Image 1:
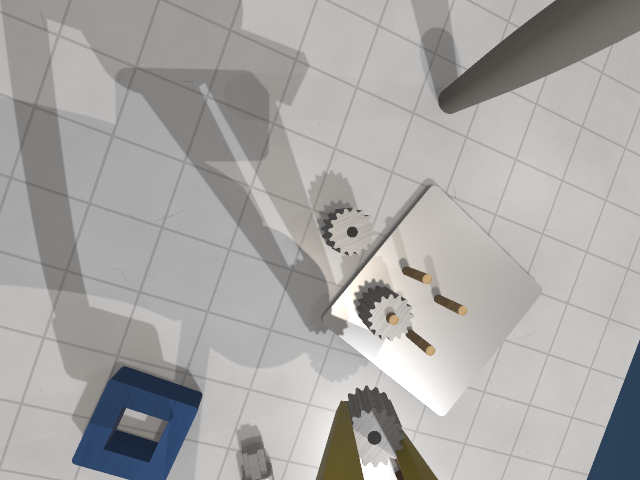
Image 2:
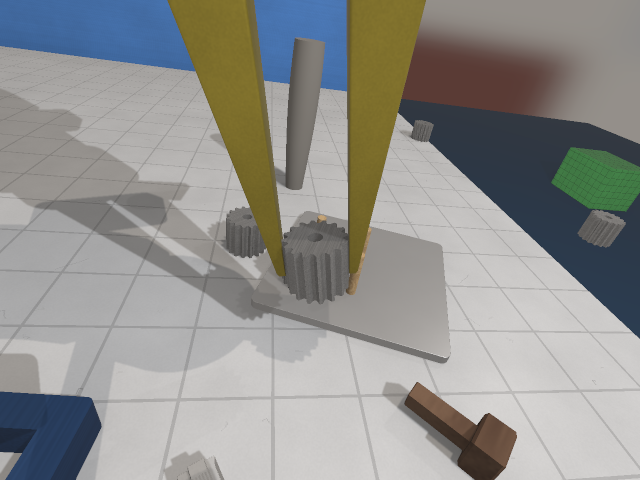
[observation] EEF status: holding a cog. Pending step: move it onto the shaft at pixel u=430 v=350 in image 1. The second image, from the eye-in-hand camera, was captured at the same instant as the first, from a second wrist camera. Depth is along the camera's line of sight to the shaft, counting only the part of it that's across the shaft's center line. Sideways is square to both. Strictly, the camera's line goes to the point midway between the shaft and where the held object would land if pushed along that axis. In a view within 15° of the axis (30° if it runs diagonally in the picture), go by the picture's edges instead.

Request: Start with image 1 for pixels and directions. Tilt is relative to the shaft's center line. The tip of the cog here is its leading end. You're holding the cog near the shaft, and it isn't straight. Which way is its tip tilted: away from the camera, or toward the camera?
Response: away
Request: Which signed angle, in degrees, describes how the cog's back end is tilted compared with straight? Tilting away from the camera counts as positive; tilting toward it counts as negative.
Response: -10°
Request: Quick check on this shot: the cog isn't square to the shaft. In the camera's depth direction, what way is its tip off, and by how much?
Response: Away from the camera, 10°
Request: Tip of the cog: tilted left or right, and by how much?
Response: Right by 5°
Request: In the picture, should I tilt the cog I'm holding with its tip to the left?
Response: Yes
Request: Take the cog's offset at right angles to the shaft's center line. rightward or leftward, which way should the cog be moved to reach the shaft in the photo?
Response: rightward
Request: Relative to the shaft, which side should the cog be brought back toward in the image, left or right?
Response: Right
